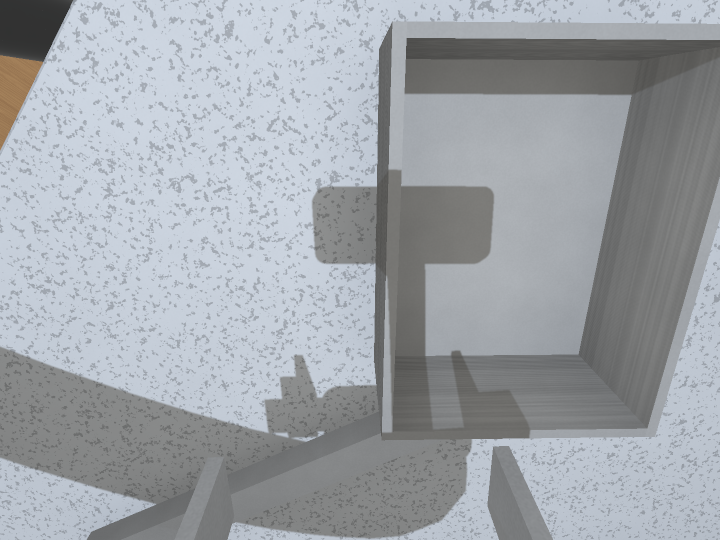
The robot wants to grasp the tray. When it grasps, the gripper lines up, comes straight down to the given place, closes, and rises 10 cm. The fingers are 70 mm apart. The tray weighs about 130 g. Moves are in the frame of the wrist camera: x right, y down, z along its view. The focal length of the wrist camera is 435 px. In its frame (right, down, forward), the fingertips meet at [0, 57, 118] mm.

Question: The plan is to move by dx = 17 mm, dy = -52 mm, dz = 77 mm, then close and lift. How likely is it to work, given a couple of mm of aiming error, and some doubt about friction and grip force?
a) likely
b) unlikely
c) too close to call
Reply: a

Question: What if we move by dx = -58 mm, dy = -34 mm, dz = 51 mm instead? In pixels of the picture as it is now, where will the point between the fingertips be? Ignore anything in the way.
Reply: [211, 326]

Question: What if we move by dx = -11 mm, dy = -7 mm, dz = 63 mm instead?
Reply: [333, 390]

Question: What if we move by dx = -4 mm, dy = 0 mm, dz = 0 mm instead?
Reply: [345, 478]

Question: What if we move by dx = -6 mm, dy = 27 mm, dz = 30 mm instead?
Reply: [341, 514]

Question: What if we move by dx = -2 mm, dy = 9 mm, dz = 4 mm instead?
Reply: [351, 503]

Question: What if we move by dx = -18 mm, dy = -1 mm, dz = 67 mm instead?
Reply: [317, 401]

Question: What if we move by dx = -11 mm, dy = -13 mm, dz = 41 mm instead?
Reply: [330, 387]
